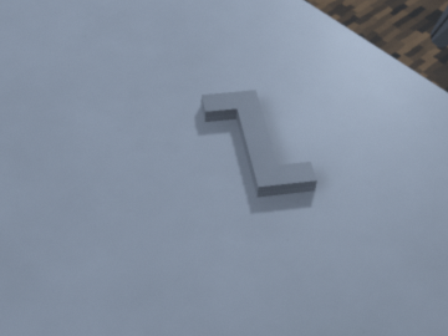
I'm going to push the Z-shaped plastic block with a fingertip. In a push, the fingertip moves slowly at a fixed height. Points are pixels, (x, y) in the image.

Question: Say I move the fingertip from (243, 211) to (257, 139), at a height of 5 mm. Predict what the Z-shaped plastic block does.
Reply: It slides, and turns counterclockwise by about 10° (seen from above).
